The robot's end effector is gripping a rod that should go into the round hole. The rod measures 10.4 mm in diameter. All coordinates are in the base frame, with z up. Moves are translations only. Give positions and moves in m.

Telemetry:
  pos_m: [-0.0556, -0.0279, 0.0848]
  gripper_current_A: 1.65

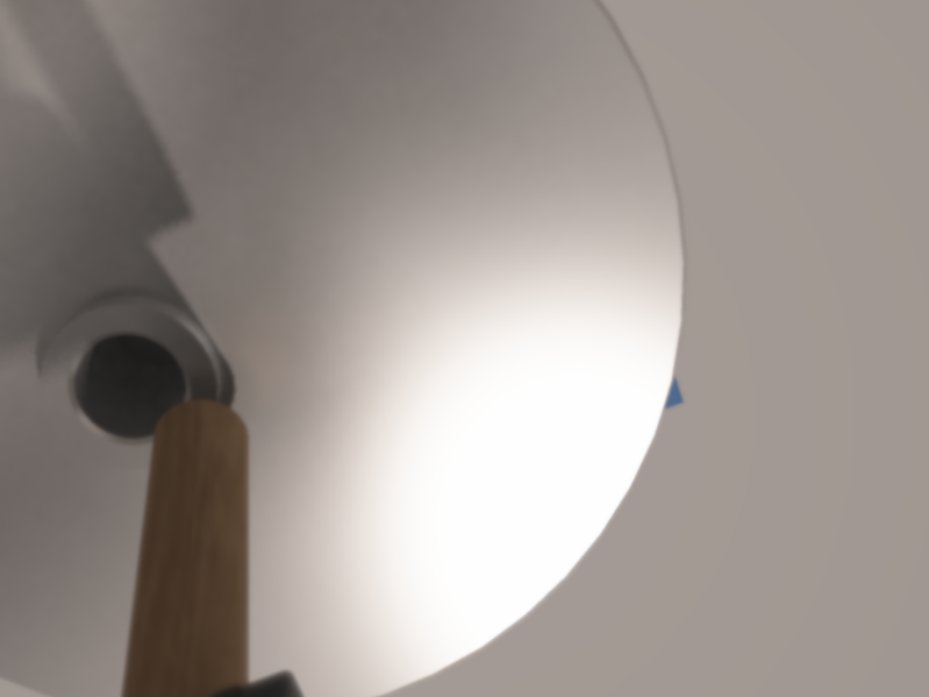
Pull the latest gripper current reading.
1.65 A

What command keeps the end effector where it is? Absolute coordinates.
[-0.0556, -0.0279, 0.0848]
